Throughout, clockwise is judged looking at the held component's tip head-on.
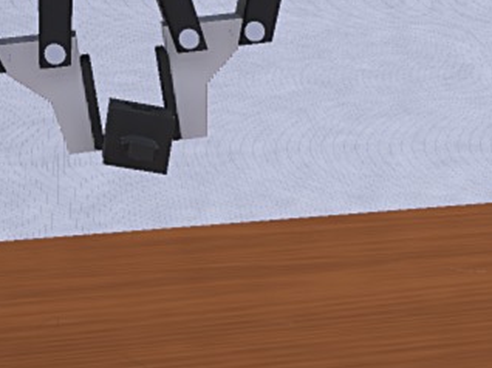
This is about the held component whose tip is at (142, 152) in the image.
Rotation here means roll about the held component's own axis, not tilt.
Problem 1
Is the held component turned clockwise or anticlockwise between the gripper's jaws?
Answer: Clockwise
